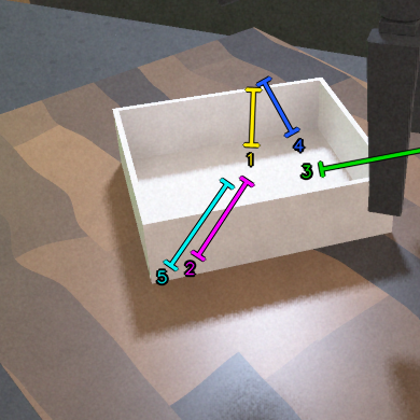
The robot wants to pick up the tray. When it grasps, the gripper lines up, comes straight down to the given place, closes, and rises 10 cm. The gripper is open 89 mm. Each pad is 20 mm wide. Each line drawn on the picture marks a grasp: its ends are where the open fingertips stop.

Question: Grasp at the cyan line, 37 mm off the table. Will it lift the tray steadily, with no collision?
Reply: Yes.
